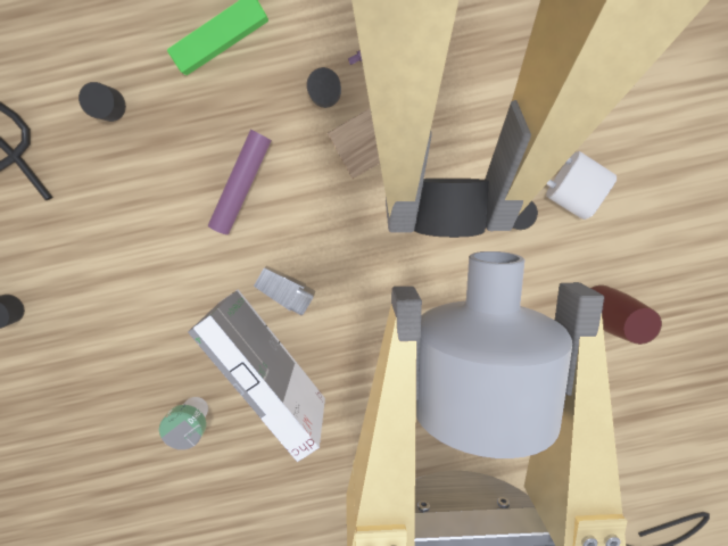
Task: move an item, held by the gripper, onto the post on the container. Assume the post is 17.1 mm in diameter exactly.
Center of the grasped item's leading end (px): (448, 230)
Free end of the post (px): (496, 257)
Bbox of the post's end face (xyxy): [469, 250, 525, 264]
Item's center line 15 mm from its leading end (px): (450, 181)
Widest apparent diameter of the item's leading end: 73 px
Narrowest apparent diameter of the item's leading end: 13 px
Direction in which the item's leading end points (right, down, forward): [0.01, 0.96, 0.28]

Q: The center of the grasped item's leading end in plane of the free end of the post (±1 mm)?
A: No
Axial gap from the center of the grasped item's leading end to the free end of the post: 9 mm

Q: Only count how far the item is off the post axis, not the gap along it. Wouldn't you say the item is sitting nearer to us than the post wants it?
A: Yes

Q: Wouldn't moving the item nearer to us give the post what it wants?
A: No

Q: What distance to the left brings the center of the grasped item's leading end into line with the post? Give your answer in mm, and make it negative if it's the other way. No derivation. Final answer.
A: -15

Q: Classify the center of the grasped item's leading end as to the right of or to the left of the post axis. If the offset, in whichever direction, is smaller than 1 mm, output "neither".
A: Left
